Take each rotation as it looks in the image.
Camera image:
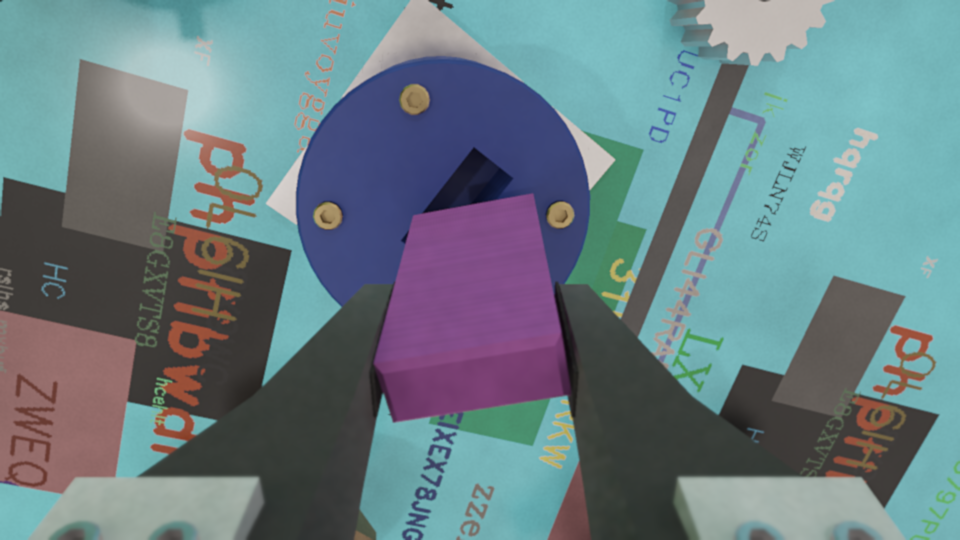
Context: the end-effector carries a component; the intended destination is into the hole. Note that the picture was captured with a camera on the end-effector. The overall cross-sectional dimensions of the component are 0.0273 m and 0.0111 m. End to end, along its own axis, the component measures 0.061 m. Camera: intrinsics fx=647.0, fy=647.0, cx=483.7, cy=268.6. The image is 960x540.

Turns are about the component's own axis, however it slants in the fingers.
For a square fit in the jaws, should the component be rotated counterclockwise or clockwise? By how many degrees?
11° clockwise
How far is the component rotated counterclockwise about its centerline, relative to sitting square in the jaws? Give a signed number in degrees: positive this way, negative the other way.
11
